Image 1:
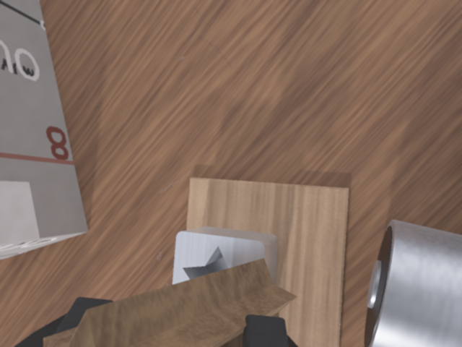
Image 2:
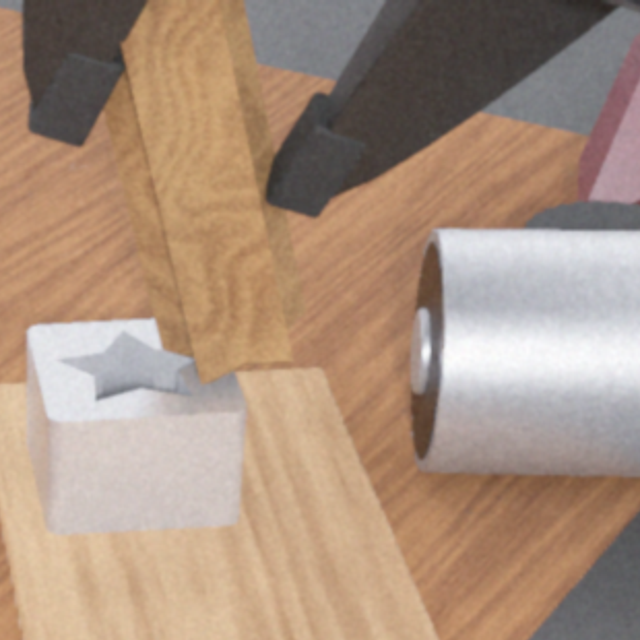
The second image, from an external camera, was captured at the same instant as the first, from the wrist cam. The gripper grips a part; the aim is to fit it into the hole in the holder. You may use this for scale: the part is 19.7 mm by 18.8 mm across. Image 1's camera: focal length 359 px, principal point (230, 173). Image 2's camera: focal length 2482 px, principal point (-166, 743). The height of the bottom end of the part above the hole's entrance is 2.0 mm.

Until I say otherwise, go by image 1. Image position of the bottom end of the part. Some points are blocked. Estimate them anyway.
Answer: (262, 297)
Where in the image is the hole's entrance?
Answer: (215, 285)
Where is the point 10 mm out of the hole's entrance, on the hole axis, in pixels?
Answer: (200, 295)
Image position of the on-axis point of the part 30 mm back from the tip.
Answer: (185, 334)
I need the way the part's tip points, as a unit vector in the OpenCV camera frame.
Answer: [0.56, 0.06, 0.83]
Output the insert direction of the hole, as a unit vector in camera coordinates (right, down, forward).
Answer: [0.33, 0.06, 0.94]
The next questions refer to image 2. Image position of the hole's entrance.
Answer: (134, 367)
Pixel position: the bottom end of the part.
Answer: (239, 349)
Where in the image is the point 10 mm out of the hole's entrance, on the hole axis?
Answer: (137, 299)
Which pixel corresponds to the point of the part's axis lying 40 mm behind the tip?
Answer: (178, 76)
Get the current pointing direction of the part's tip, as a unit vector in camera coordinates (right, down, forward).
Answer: [0.28, 0.75, 0.59]
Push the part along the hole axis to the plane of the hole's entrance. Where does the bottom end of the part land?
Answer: (238, 363)
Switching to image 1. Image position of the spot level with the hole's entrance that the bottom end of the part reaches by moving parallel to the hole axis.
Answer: (264, 295)
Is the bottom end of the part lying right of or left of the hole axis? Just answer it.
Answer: right
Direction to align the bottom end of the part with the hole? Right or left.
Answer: left
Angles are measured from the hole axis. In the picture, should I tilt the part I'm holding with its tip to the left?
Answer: Yes
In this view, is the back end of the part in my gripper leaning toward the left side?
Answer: Yes
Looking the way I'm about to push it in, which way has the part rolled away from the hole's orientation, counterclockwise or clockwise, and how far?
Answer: Clockwise, 2°.
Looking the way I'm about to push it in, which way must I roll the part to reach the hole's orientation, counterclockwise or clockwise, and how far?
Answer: Counterclockwise, 2°.
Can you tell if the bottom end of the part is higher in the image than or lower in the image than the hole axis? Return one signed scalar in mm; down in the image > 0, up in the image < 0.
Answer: 1.4
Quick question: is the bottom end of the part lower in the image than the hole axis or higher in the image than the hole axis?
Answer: lower
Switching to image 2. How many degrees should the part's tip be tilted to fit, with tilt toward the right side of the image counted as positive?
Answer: -14°
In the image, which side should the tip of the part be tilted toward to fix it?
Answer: Left
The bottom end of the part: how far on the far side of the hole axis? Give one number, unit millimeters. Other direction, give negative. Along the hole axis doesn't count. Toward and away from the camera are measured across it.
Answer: 2.2
